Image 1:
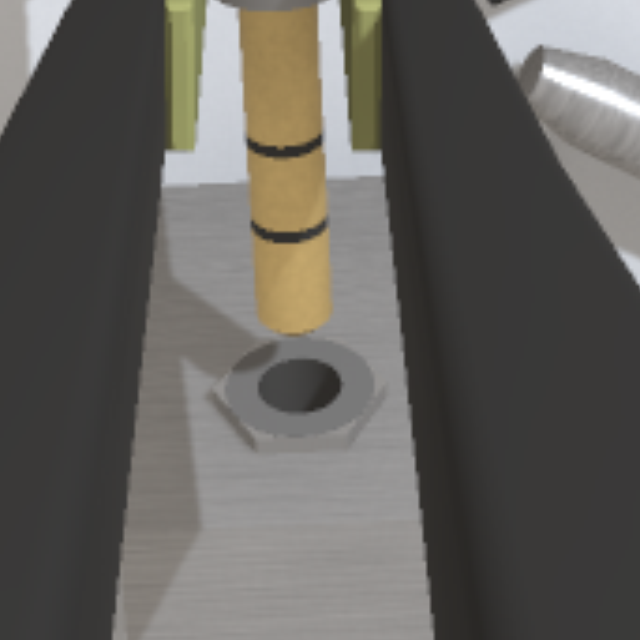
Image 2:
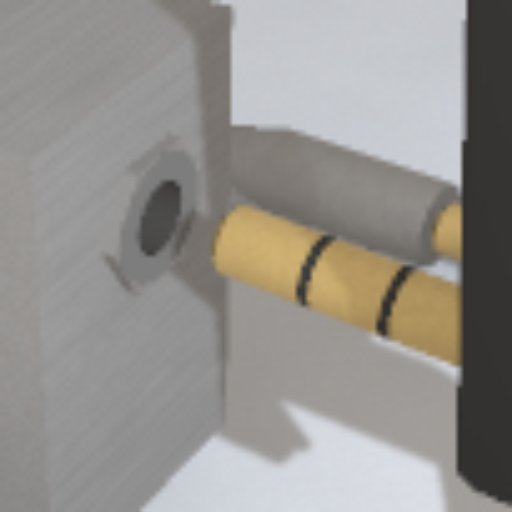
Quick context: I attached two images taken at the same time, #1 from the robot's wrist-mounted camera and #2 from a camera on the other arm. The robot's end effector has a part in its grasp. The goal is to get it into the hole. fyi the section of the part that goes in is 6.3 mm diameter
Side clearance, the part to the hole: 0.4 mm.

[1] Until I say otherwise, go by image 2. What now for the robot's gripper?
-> It's lined up and straight, so slide it straight in.

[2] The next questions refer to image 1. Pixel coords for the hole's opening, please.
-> (299, 385)

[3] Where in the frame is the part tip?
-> (294, 320)

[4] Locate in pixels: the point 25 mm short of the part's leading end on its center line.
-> (279, 41)

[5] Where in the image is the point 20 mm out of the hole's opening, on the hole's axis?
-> (287, 174)

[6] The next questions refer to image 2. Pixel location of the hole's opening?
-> (160, 217)

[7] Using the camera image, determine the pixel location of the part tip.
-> (224, 235)

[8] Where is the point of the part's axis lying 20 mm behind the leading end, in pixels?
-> (434, 316)

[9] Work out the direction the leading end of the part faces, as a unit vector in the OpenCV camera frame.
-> [-0.81, -0.33, 0.49]

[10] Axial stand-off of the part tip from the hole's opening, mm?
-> 6.6 mm

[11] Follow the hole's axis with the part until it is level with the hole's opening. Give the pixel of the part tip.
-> (160, 213)

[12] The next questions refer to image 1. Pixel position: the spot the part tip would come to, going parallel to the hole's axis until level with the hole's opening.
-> (298, 388)

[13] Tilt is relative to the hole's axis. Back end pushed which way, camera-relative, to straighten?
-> Toward the camera.

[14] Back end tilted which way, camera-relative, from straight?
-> Away from the camera.
